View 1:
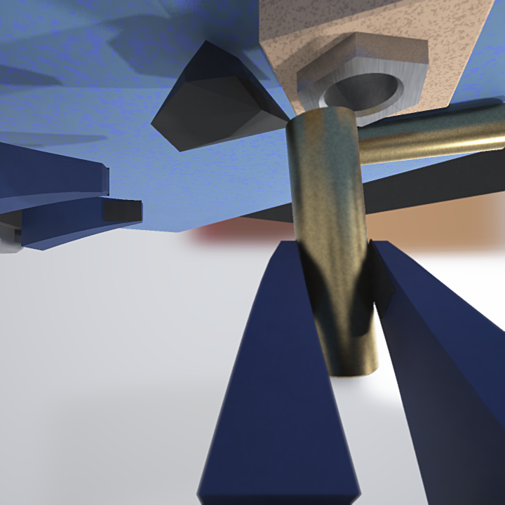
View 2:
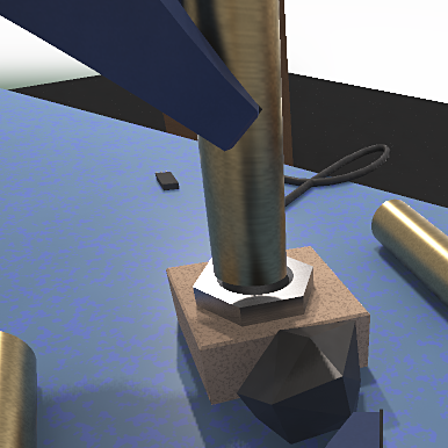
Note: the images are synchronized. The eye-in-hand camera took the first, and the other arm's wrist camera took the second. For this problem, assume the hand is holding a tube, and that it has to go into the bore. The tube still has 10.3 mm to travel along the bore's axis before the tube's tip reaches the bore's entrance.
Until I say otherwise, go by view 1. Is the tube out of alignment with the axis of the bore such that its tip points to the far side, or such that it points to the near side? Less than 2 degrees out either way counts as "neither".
Near side
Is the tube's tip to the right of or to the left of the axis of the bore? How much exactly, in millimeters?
Left, 15.8 mm
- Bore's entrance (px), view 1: [359, 98]
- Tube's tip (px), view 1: [319, 124]
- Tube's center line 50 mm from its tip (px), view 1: [331, 246]
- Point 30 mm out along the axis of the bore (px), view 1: [361, 171]
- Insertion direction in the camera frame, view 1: [0.00, -1.00, 0.06]
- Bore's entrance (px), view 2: [255, 276]
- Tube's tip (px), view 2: [250, 271]
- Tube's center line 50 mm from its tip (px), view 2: [239, 126]
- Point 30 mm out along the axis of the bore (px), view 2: [247, 204]
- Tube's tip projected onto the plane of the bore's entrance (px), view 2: [253, 295]
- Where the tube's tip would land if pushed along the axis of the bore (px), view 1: [319, 99]
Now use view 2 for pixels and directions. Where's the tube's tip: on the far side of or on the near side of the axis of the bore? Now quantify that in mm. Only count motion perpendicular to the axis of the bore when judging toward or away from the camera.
Near side, 16.1 mm
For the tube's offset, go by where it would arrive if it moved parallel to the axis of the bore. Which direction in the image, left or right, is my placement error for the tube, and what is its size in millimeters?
Left, 1.6 mm
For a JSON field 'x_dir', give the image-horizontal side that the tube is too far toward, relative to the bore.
left
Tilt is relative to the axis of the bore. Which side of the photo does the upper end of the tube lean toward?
The right.
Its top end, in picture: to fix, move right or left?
left
